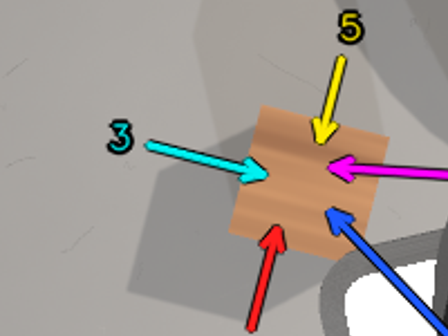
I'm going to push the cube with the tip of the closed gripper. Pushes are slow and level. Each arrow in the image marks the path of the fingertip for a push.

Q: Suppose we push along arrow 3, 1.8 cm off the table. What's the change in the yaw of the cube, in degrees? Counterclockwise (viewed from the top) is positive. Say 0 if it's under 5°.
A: 0
